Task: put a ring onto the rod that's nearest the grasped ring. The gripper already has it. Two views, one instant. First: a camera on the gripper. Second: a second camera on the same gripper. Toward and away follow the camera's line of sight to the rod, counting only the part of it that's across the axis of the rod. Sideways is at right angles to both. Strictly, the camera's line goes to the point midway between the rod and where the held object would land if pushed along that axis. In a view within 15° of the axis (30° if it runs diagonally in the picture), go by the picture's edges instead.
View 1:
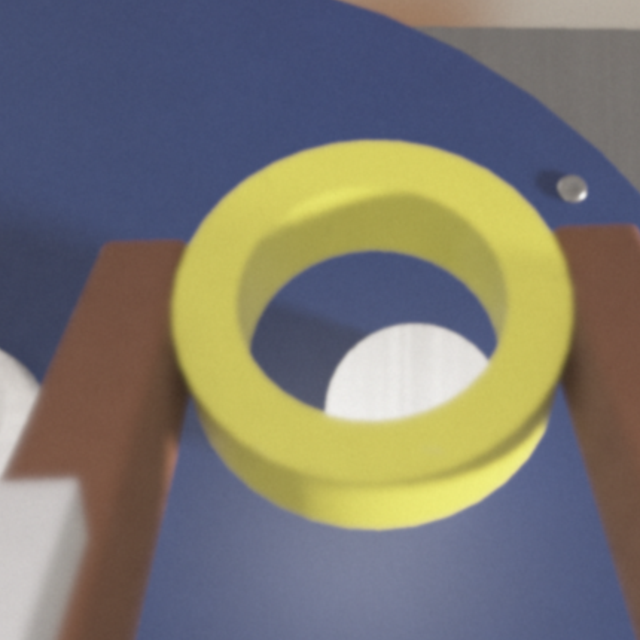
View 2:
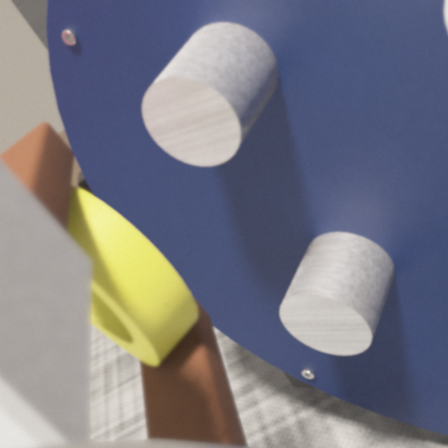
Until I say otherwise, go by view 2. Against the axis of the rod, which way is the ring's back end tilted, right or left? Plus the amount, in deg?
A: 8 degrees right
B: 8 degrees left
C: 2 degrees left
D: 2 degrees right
B
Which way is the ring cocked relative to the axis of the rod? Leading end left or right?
right
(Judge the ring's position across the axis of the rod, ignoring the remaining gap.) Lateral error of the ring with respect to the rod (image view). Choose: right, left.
Right
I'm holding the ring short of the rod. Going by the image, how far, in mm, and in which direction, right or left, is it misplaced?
4.0 mm, right
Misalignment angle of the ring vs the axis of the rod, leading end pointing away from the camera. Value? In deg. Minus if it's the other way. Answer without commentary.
-18
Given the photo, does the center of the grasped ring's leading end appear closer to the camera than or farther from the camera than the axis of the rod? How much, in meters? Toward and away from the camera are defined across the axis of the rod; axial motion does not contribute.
farther, 0.0042 m
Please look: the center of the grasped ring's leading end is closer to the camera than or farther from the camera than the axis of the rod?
farther
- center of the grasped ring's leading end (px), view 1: (373, 354)
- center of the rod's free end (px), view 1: (415, 412)
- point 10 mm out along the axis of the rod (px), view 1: (419, 402)
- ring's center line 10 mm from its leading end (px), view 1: (372, 301)
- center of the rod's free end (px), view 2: (189, 123)
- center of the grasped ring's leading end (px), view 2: (121, 253)
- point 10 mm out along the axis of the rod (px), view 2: (168, 152)
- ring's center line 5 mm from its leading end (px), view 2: (103, 273)
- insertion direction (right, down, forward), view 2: [0.49, -0.67, 0.55]
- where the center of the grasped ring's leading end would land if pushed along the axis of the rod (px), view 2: (196, 146)
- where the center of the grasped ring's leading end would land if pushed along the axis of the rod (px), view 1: (371, 397)
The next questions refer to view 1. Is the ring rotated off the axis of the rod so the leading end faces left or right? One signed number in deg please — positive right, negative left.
1
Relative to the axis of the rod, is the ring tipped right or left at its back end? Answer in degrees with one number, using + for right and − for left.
-1
